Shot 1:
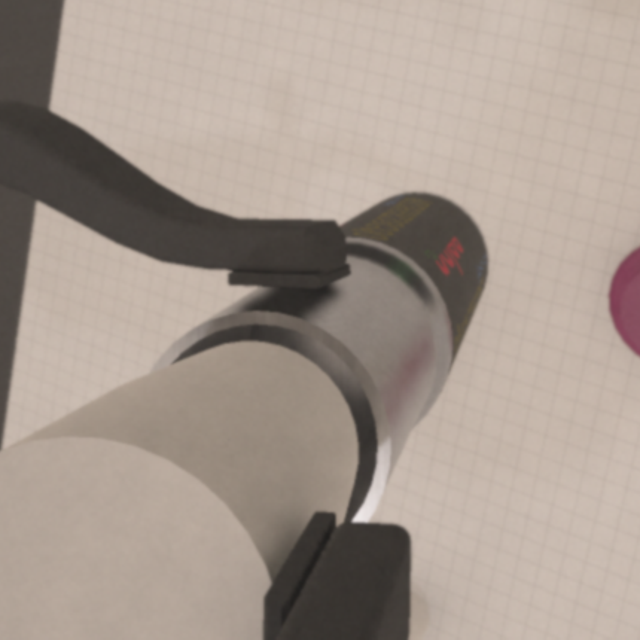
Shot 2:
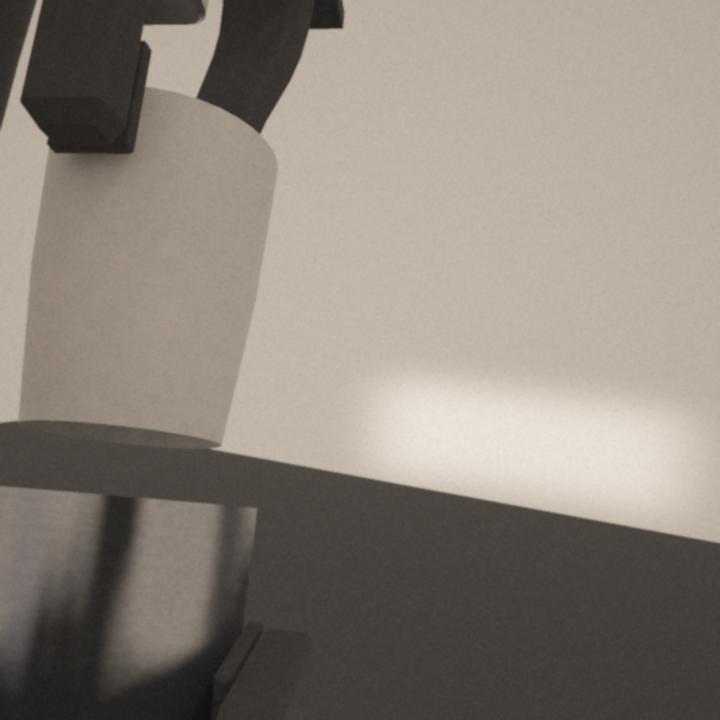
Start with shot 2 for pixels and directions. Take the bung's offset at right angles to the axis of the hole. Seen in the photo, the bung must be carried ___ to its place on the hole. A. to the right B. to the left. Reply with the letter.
A
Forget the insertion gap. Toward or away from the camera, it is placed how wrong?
Too far away from the camera
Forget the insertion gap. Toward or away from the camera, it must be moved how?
Toward the camera
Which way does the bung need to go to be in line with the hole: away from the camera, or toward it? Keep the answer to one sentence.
It needs to go toward the camera.
